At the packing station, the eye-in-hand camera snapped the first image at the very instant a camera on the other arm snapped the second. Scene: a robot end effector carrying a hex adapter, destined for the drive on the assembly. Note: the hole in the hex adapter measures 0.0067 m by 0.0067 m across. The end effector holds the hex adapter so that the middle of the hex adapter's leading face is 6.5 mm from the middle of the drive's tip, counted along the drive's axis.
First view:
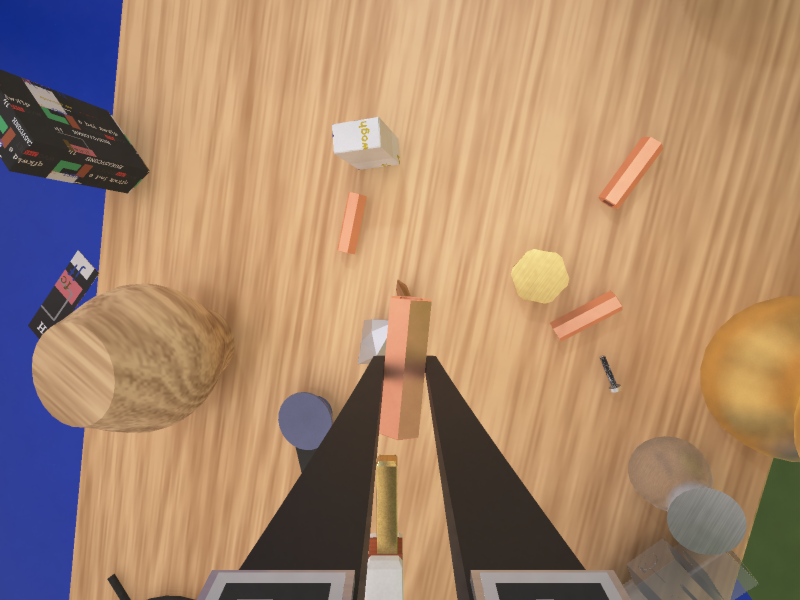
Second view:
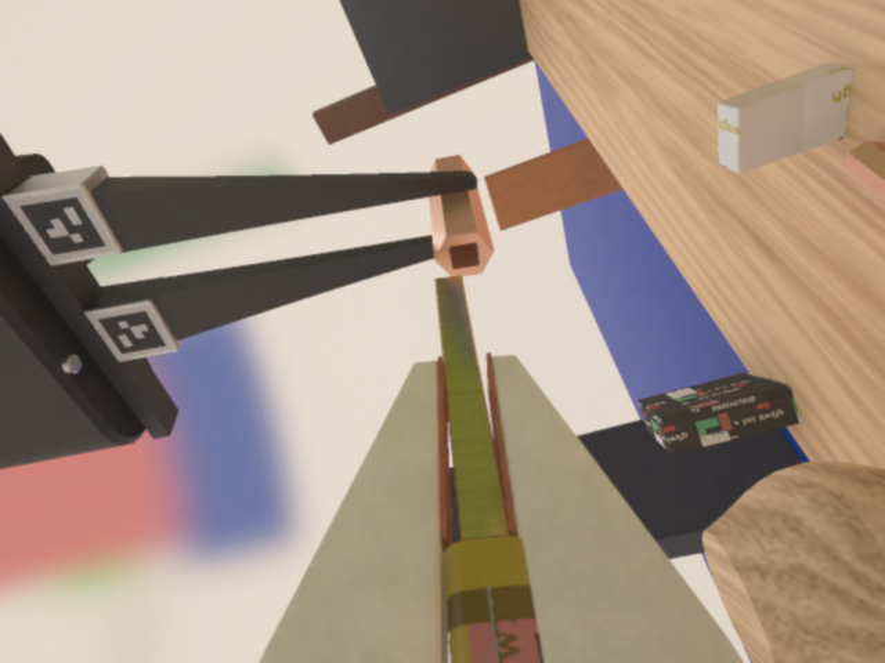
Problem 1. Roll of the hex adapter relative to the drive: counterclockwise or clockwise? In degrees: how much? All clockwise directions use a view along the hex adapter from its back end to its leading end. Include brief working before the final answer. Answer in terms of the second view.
Across its leading end, its midline runs from [436, 260] to [492, 251]
Matched to the drive, that would run from [436, 259] to [492, 253]
So it's rolled about 3° clockwise
Answer: 3° clockwise
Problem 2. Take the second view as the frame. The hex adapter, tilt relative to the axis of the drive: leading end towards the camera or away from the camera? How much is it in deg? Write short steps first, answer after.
Leading end at [464, 256]
20 mm back along its center line: [456, 213]
If it were straight, that would be at [456, 219]
The difference has a component of 6.2 px towards the camera
At about 3.46 px/mm, that's 6.2 / 3.46 = 1.8 mm
Its back end leans asin(1.8 / 20) = 5° that way, so its leading end points away from the camera
Answer: 5° away
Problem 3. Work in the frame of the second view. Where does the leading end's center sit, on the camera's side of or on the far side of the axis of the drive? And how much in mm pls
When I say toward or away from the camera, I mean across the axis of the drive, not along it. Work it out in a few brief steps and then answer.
The second view: leading end at [464, 256], drive at [449, 286]
The first view: leading end at [399, 431], drive at [387, 457]
Let g be the gap along the axis, d the offset away from the second view's camera, and s the offset to the right in the second view
s ≈ 4.8 mm
In the second view it looks 6.4 mm out along the axis: 0.55 g - 0.84 d + 0.03 s = 6.4
In the first view it looks 7.7 mm out along the axis: 0.9 g + 0.05 d + 0.43 s = 7.7
Solving: g = 6.4 mm, d = -3.2 mm
Answer: 3.2 mm to the camera's side
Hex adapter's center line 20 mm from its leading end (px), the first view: [404, 369]
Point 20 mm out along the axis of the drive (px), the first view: [387, 394]
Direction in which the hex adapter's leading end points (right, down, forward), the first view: [-0.09, 0.99, 0.09]
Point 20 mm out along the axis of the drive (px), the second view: [443, 244]
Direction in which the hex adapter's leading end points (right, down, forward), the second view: [0.05, 0.69, -0.73]
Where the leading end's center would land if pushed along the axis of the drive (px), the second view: [467, 270]
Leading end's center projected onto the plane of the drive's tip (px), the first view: [399, 451]
